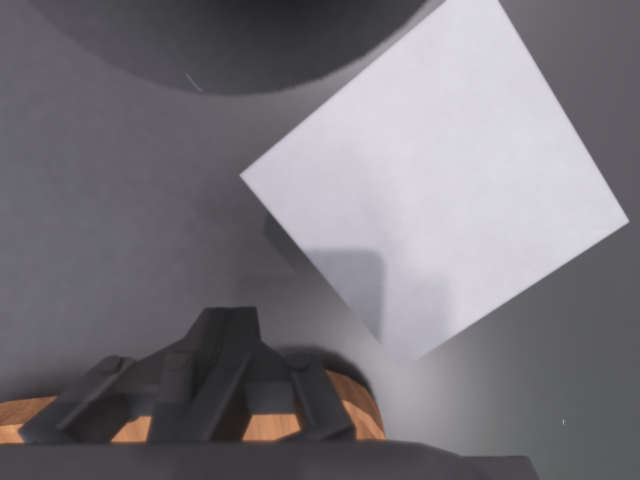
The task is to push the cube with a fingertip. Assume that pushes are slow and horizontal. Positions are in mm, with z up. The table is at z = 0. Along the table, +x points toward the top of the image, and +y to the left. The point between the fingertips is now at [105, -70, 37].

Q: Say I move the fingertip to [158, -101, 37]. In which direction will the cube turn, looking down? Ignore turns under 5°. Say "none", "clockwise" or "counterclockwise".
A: clockwise
